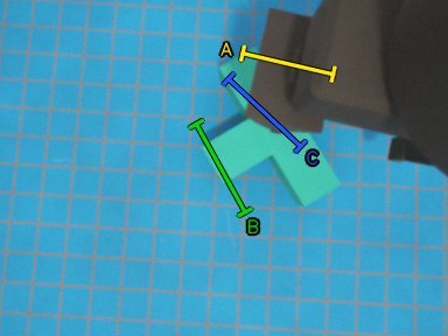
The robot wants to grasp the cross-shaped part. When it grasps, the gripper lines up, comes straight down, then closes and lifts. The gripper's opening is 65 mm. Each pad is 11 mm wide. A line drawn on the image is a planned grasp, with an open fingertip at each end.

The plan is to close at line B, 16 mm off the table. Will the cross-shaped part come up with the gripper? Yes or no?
Yes
